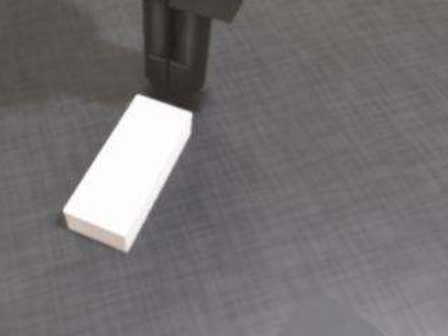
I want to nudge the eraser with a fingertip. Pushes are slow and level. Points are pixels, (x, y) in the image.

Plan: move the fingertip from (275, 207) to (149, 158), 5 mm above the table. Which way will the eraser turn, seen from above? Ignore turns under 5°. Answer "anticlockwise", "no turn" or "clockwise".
anticlockwise
